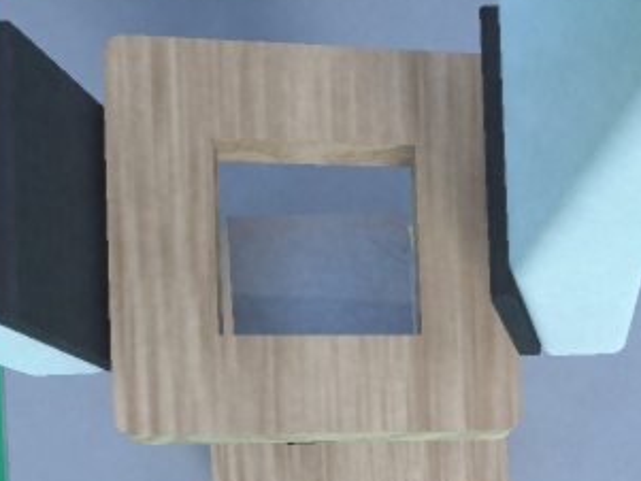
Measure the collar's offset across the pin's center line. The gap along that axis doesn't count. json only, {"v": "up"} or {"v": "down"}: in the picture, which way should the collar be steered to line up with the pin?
{"v": "down"}
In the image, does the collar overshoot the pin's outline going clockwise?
Yes.
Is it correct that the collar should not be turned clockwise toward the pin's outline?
Yes
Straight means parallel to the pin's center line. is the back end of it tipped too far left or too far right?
right
